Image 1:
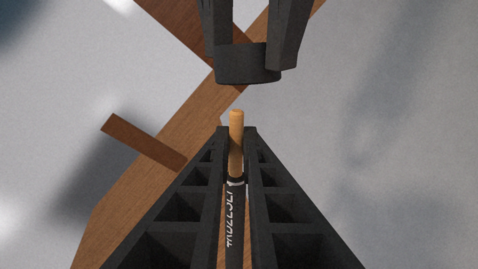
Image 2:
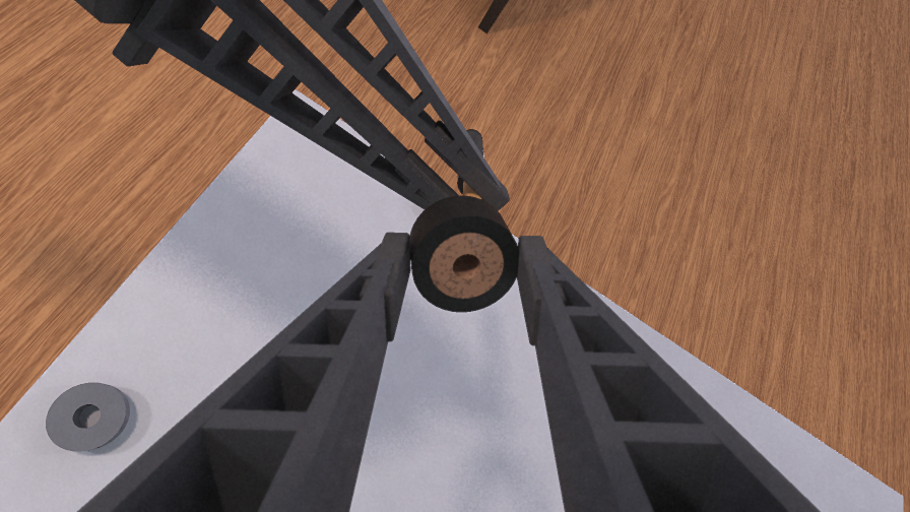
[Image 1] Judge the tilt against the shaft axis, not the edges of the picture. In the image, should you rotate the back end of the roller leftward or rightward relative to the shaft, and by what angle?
Rightward, 4.5°

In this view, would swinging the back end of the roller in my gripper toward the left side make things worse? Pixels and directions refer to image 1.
Yes

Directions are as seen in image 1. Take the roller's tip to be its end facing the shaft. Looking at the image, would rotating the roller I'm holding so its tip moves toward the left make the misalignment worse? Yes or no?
No

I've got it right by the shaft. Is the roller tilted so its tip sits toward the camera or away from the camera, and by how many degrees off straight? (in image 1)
Tip toward the camera, 8.8°

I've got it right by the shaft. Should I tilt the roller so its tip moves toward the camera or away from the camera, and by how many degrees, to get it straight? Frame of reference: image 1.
Tip away from the camera, 8.8°

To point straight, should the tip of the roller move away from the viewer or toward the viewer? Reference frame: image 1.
away

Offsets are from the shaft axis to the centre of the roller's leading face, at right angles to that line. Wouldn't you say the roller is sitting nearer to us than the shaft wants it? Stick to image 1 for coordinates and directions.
Yes

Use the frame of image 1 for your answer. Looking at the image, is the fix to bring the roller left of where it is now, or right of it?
The fix is to bring it left.
